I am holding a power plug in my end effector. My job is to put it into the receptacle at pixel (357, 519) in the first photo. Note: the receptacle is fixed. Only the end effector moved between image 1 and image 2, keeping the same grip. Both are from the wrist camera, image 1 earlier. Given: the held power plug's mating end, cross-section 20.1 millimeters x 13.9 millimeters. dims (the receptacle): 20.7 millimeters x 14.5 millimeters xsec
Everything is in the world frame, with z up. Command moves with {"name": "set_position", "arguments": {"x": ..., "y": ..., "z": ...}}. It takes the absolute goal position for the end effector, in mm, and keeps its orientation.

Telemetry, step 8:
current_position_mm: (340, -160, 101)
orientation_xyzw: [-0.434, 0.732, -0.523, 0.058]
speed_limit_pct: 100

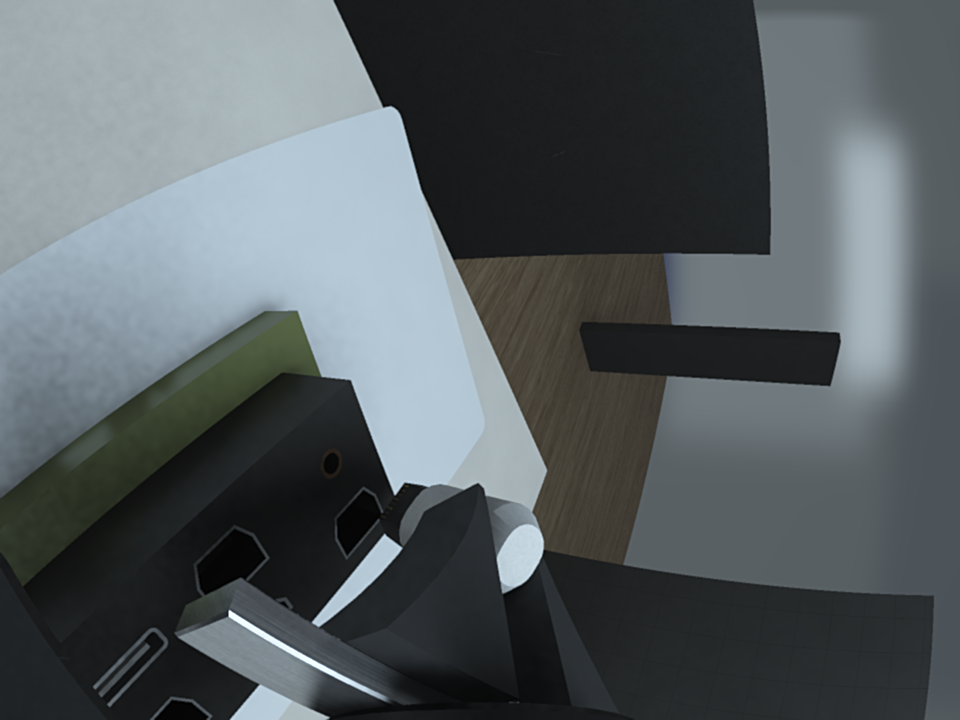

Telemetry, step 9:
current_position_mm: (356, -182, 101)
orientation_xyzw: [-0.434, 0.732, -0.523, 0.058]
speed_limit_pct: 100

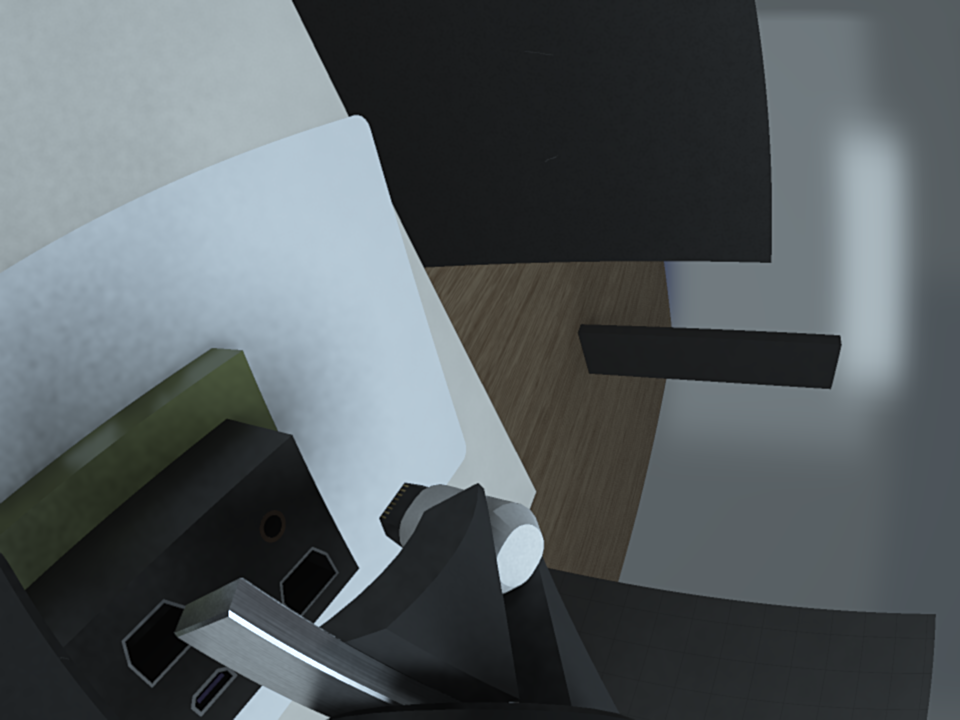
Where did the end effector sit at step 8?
(340, -160, 101)
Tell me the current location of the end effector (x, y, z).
(356, -182, 101)
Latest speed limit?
100%
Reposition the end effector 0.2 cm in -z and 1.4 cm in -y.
{"name": "set_position", "arguments": {"x": 356, "y": -196, "z": 99}}
